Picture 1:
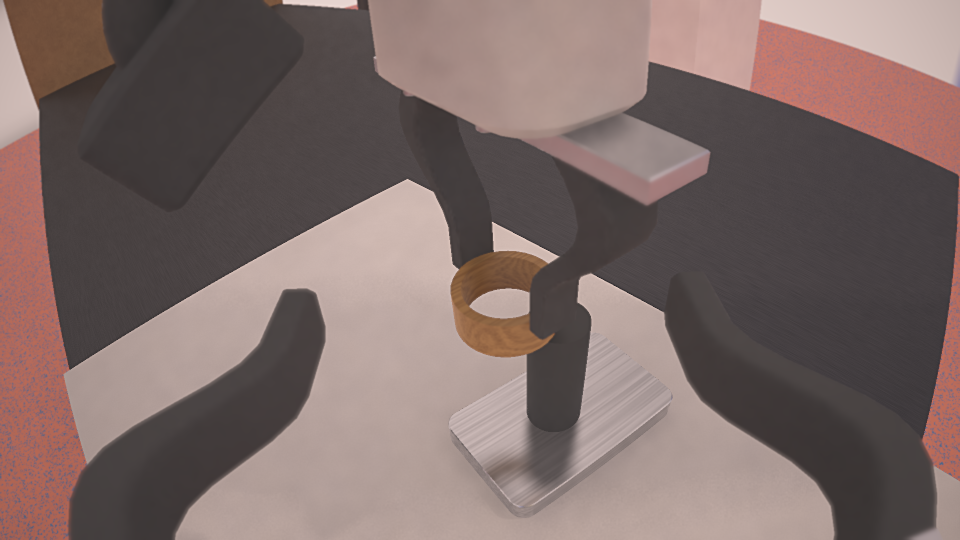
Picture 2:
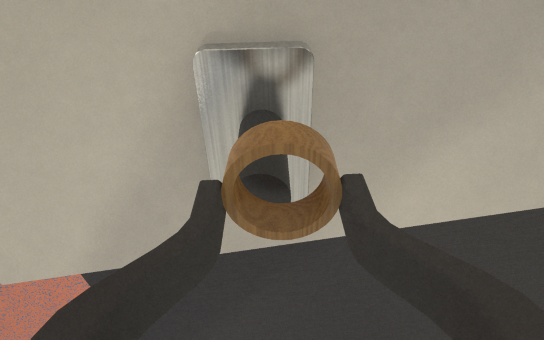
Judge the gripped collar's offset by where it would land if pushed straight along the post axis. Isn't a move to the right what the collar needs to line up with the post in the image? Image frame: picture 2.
No
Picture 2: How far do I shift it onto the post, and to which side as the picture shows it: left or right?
7.6 mm to the left
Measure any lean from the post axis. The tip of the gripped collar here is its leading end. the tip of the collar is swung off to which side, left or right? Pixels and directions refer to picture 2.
right
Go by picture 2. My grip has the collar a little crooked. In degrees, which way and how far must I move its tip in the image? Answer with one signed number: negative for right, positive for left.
2°
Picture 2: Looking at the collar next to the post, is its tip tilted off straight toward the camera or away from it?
Its tip is tilted off away from the camera.
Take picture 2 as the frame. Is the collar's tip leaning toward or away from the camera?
It's leaning away from the camera.
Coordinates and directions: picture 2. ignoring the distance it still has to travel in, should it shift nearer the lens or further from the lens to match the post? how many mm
further from the lens, 17.8 mm
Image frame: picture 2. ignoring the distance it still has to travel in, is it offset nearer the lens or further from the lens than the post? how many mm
nearer the lens, 17.8 mm
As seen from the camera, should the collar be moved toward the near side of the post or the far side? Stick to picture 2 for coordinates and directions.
far
